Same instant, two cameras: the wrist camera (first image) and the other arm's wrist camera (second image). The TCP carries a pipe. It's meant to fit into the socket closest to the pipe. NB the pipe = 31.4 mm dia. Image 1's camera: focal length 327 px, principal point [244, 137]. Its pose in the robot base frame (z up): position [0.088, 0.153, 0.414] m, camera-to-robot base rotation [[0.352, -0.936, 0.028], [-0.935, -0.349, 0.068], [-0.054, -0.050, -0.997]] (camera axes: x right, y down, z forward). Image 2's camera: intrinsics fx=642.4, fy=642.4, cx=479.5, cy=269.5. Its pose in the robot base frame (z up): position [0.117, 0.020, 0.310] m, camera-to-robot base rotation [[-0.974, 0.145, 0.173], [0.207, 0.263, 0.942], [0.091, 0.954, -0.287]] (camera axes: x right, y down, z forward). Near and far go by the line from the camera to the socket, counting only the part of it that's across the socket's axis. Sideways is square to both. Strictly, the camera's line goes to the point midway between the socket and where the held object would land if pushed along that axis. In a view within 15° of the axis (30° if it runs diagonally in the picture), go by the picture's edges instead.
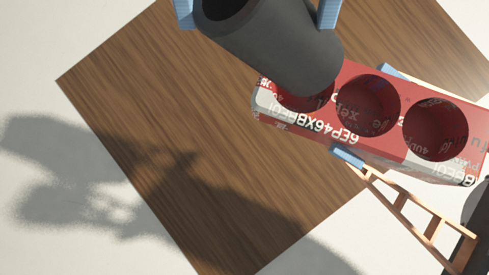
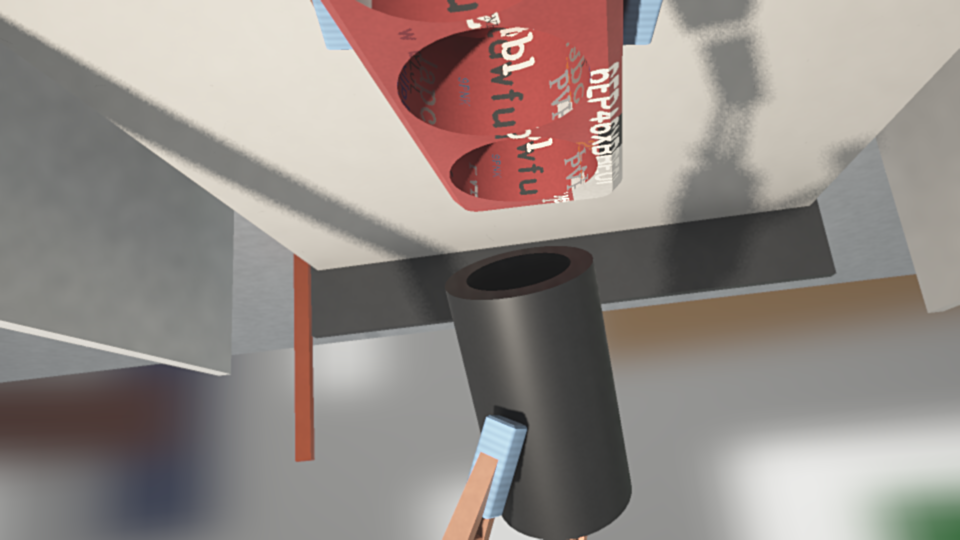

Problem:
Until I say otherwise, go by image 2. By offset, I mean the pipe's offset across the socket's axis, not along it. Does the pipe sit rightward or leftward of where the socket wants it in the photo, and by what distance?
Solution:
Leftward, 2.5 mm
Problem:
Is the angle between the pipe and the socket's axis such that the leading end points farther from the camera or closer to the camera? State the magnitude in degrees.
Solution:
closer, 34 degrees
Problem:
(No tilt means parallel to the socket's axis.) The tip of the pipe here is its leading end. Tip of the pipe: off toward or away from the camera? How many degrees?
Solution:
Toward, 34°
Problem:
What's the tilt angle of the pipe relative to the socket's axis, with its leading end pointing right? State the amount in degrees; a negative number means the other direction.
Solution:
-7
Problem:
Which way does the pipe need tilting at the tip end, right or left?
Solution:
Right
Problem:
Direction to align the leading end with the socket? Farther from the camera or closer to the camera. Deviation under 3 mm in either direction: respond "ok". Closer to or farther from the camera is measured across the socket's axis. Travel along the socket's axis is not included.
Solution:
ok
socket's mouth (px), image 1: [302, 82]
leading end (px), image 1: [308, 62]
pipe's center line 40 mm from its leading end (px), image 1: [258, 14]
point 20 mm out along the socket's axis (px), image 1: [309, 70]
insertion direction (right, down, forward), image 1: [0.03, 0.09, 1.00]
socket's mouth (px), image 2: [523, 172]
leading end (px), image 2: [518, 270]
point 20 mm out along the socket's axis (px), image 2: [529, 261]
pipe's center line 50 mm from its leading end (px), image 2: [559, 472]
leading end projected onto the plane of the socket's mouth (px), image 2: [512, 177]
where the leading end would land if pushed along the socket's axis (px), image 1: [301, 76]
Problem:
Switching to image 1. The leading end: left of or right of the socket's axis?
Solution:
left
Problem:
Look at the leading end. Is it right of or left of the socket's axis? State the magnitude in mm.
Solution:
left, 1.9 mm
